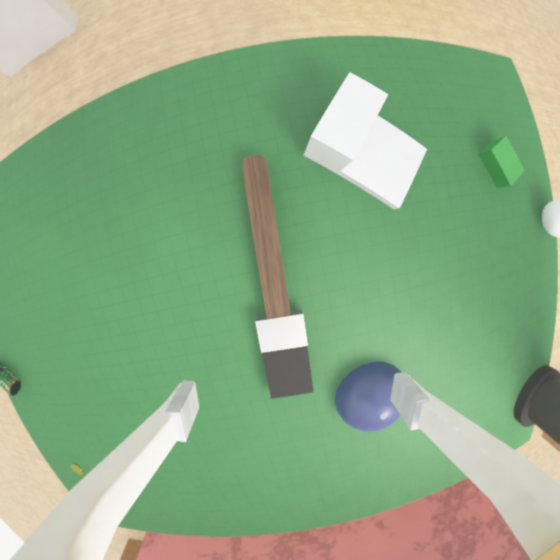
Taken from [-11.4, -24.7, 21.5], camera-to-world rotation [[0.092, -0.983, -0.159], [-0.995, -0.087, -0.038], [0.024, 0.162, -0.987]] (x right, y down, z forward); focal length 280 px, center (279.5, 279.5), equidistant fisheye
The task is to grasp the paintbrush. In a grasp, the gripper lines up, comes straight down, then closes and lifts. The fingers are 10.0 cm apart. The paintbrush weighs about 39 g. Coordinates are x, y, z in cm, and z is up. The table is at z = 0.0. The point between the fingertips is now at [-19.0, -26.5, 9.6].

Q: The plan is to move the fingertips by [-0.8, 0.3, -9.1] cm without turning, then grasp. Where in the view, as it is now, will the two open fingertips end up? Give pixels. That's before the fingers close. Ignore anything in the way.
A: [220, 342] and [344, 339]

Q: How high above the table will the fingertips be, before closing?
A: 0.6 cm

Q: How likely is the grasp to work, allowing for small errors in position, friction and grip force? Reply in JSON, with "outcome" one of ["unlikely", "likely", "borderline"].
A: {"outcome": "likely"}

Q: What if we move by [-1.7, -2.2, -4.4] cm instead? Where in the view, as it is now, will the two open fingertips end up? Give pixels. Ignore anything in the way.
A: [245, 385] and [390, 376]

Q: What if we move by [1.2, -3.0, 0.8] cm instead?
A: [258, 389] and [452, 371]

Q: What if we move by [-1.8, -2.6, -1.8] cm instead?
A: [249, 408] and [410, 396]

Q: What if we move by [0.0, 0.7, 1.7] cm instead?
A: [174, 411] and [392, 405]
